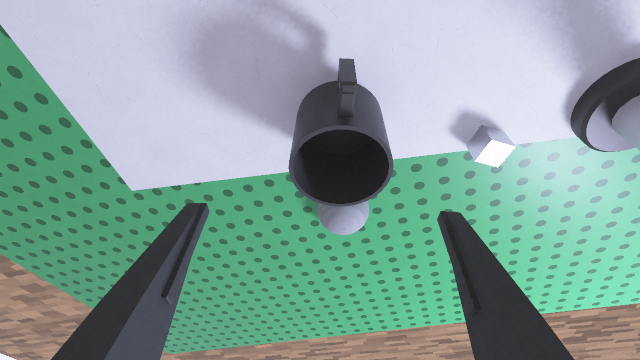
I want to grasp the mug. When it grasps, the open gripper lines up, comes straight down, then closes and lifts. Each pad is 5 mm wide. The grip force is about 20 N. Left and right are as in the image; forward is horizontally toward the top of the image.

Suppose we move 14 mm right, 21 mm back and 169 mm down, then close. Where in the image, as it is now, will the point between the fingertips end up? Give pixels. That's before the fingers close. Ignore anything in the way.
[344, 74]

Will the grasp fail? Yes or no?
No
